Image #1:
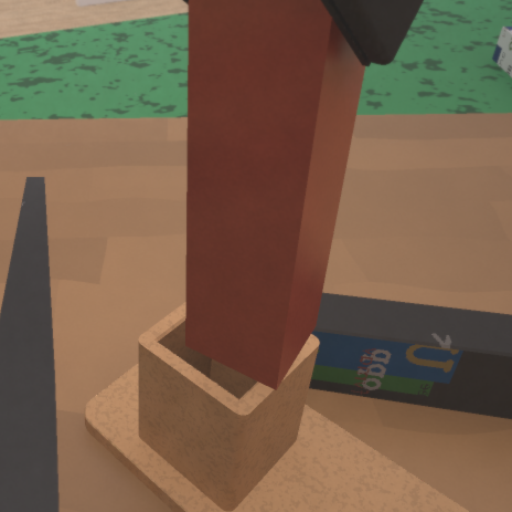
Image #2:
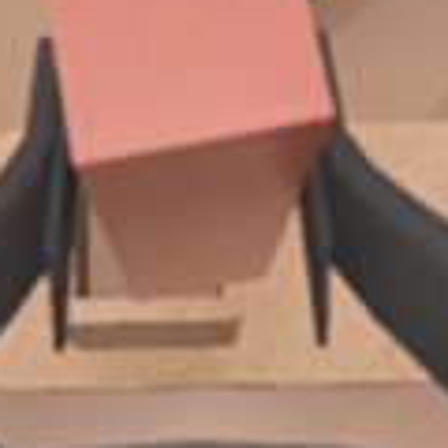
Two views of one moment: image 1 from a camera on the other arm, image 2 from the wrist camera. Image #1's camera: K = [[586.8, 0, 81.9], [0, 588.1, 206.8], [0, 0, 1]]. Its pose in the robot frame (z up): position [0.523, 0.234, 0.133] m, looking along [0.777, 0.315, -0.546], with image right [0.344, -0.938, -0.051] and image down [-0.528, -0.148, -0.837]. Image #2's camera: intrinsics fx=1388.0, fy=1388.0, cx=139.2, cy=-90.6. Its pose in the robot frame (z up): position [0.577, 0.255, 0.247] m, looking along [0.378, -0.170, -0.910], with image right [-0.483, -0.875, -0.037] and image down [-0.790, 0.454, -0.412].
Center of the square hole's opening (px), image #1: (227, 340)
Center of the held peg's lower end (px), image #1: (250, 335)
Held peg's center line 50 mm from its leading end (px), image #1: (273, 110)
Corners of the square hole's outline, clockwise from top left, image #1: (157, 339), (218, 293), (299, 340), (239, 397)
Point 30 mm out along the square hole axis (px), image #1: (241, 226)
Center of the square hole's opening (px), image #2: (146, 223)
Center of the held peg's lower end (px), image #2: (187, 224)
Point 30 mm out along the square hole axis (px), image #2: (138, 176)
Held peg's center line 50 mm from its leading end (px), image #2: (185, 158)
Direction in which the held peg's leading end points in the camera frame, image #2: [0.04, 0.36, 0.93]
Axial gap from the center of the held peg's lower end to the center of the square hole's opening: 7.1 mm
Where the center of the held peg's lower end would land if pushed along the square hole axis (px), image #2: (187, 234)
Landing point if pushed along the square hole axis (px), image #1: (247, 360)

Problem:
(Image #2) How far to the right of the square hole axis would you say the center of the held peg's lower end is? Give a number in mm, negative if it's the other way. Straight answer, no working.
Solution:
6.3

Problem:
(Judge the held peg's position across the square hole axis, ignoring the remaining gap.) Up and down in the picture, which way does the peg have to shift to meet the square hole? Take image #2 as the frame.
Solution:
Up

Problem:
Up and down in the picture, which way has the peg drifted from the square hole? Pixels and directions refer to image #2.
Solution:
Down

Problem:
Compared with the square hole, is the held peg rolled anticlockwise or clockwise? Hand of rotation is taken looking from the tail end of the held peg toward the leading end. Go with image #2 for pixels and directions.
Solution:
Anticlockwise

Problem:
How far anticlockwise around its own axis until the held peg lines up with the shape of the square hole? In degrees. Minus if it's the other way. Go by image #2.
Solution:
-9

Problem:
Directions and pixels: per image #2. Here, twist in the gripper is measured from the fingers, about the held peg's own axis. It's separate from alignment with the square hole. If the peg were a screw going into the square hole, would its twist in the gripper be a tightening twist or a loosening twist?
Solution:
It would be a loosening twist of 9 degrees.

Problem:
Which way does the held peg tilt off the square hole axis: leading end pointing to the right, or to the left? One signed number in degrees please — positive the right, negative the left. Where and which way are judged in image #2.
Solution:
0

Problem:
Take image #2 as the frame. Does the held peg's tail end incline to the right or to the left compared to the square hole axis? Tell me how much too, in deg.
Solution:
0 degrees

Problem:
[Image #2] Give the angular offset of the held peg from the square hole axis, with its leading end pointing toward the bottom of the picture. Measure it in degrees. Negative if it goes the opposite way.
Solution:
-3

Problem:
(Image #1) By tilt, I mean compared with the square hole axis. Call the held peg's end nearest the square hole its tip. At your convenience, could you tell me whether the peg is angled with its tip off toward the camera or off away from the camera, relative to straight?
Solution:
Away
